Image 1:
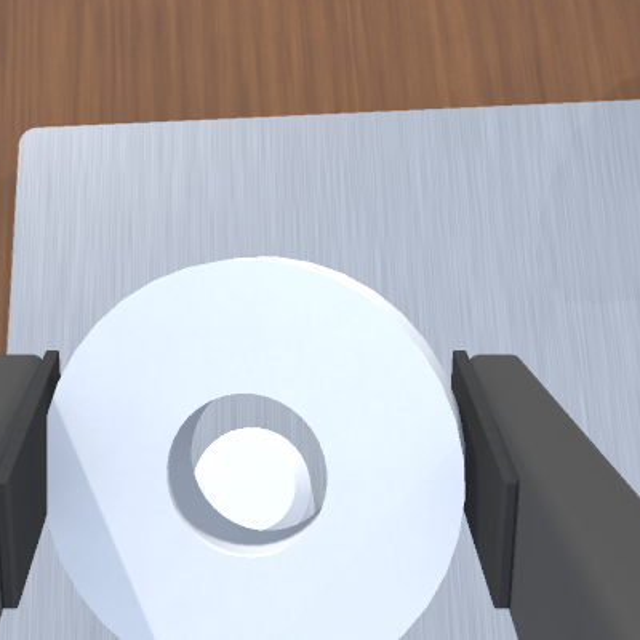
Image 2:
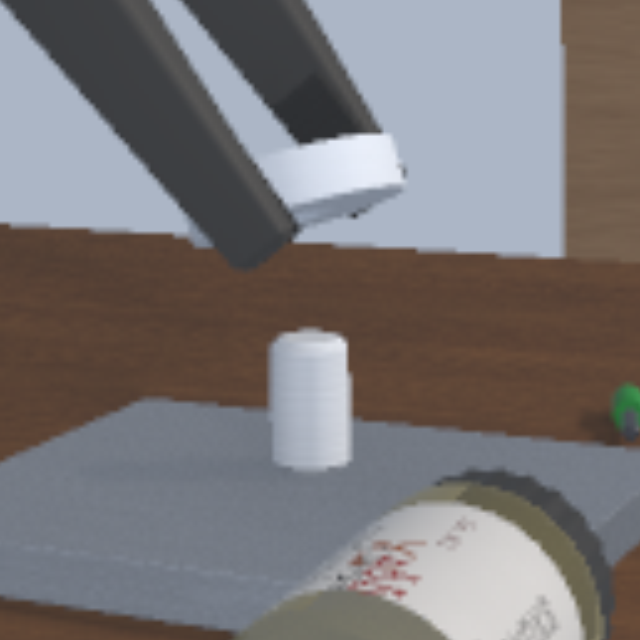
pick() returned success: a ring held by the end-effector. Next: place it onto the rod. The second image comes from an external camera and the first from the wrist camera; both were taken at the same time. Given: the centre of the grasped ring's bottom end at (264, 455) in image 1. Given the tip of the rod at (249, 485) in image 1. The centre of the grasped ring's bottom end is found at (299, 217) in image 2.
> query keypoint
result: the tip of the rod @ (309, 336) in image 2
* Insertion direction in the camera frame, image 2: [0.01, 1.00, 0.03]
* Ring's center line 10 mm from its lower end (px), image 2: (287, 172)
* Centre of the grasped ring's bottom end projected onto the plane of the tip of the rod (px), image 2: (301, 340)
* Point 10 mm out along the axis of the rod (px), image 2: (308, 290)
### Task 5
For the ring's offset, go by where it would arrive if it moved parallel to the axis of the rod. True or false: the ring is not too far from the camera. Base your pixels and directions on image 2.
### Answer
True
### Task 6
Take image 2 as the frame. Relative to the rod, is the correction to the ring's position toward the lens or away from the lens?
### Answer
Away from the lens
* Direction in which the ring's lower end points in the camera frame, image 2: [0.26, 0.94, -0.23]
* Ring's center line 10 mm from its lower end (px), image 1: (248, 472)
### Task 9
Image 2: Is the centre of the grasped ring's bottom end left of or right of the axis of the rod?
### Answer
Left
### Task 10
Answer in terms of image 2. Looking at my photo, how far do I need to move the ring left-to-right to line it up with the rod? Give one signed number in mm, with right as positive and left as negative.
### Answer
+1.8 mm
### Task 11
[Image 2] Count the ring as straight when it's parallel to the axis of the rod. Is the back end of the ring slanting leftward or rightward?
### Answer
It slants leftward.
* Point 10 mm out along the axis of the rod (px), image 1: (244, 474)
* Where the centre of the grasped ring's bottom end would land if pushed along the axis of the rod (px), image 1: (276, 485)
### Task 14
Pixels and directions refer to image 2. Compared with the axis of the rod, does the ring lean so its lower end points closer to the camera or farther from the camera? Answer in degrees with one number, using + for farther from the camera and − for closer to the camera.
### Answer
-15
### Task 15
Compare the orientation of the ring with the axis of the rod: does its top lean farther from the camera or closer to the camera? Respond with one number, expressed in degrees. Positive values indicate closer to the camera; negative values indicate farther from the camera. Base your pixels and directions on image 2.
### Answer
-15
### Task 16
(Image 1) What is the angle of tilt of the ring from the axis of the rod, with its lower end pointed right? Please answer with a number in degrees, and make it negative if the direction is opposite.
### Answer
7
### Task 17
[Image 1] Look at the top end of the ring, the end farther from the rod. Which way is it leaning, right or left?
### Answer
Left
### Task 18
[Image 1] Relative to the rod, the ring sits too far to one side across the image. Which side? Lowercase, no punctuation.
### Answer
right
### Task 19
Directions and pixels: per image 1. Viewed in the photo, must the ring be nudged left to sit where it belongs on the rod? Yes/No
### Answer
Yes
